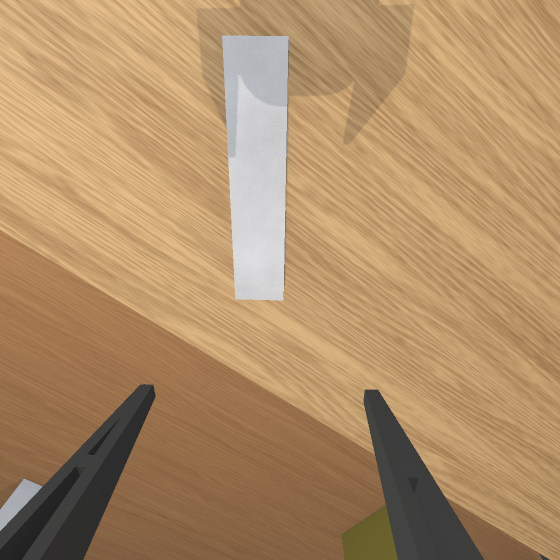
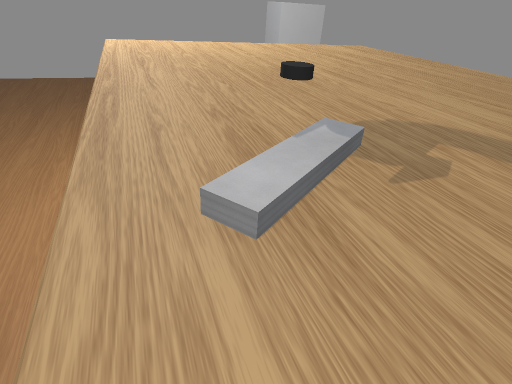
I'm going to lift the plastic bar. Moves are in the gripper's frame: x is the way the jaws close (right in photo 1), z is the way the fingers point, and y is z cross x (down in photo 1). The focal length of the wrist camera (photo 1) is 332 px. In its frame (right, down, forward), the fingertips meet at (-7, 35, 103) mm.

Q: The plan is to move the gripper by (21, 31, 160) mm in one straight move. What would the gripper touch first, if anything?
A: The plastic bar

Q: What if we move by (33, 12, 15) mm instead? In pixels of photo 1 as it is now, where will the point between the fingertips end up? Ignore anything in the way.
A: (354, 390)

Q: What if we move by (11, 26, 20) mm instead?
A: (292, 406)

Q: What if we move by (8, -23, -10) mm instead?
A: (281, 354)

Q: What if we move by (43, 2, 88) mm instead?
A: (351, 280)
